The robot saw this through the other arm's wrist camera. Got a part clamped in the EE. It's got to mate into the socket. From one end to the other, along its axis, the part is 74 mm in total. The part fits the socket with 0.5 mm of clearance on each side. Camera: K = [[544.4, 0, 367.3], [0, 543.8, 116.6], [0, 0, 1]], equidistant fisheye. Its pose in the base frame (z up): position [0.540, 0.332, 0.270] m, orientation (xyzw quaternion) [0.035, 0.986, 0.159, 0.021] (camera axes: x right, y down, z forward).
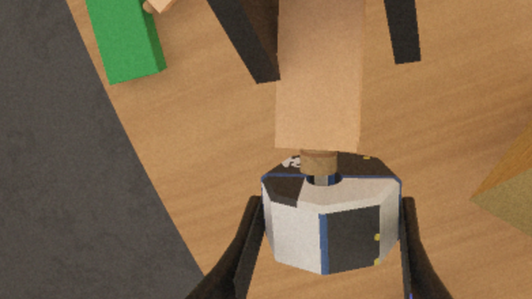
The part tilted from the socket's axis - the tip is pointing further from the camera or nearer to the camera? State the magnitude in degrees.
9° nearer
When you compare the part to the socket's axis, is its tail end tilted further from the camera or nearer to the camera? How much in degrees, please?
9° further
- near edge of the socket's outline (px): (324, 186)
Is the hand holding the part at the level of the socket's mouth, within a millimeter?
no
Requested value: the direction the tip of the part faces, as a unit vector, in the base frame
[0.12, 0.98, 0.16]
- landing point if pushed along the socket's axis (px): (319, 204)
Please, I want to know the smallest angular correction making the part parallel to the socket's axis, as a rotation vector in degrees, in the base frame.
[-9, 1, 2]
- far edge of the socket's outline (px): (323, 170)
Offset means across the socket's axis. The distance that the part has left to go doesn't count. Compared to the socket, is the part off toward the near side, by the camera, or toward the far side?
Toward the near side, 12.0 mm.
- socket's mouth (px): (324, 178)
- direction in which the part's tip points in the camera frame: [-0.05, 0.99, 0.16]
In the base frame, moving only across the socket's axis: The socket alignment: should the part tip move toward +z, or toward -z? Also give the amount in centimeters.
1.21 cm -z
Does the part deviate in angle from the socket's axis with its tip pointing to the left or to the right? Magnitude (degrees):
3° left
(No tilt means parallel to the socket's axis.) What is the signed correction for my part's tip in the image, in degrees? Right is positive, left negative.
3°
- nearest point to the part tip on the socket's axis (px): (323, 147)
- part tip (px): (318, 171)
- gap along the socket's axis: 0.72 cm
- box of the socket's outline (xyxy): [305, 170, 342, 186]
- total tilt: 10°
